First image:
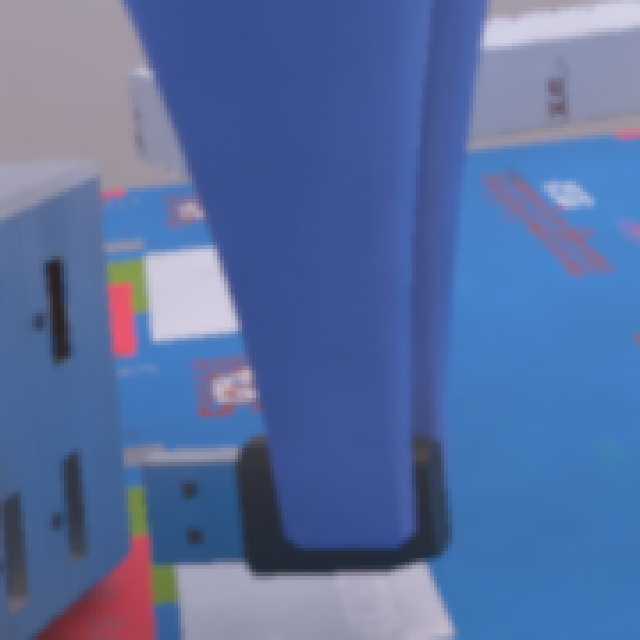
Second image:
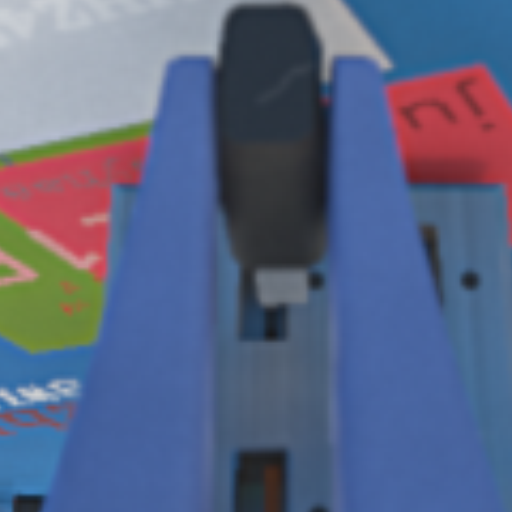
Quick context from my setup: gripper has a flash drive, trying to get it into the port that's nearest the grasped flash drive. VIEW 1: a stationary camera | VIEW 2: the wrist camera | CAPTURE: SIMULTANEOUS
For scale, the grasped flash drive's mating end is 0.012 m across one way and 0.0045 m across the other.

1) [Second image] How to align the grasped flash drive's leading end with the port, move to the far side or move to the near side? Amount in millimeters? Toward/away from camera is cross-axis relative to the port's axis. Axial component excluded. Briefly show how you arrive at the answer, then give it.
The second image: leading end at (283,243), port at (262,281)
The first image: leading end at (152,508), port at (75,506)
Let g be the gap along the axis, d the offset away from the second image's camera, and s the offset to the right in the second image
s ≈ 2.1 mm
In the second image it looks 3.5 mm out along the axis: 0.37 g + 0.93 d - 0.02 s = 3.5
In the first image it looks 8.7 mm out along the axis: 0.9 g + 0.13 d - 0.41 s = 8.7
Solving: g = 10.7 mm, d = -0.4 mm
=> far side, 0.4 mm

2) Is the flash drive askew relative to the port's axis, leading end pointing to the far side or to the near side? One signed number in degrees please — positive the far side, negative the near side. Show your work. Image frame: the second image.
If it were straight, the flash drive would be seen about 23° from end-on
It's seen about 22° from end-on
Its rear end leans 23 - 22 = 1° to the near side, so its leading end points to the far side
=> 1

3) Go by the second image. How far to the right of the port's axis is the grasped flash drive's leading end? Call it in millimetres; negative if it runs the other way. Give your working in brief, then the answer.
Leading end at (283,243), port at (262,281)
Gap along the axis ≈ 10.6 mm
Pushed straight in, it lands at (283,285)
Its miss has a component of 20.5 px right
Scale that way ≈ 9.97 px/mm
Offset = 20.5 / 9.97 = 2.1 mm
=> 2.1

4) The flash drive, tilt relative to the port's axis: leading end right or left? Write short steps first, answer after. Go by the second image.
Leading end at (283,243)
30 mm back along its center line: (269,96)
If it were straight, that would be at (285,90)
The difference has a component of 16.6 px left
At about 12.92 px/mm, that's 16.6 / 12.92 = 1.3 mm
Its rear end leans asin(1.3 / 30) = 2° that way, so its leading end points right
=> right
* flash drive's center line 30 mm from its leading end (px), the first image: (403,499)
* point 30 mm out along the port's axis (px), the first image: (317,505)
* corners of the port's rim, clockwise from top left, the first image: (61,460), (79,447), (88,552), (70,567)
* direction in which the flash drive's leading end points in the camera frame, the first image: [-0.97, 0.10, 0.22]
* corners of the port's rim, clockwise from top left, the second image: (238,224), (286,224), (287,341), (237,341)
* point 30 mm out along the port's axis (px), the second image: (260,147)
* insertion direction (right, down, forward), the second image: [0.00, 0.53, 0.85]
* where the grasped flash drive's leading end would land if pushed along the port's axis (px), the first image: (67,508)
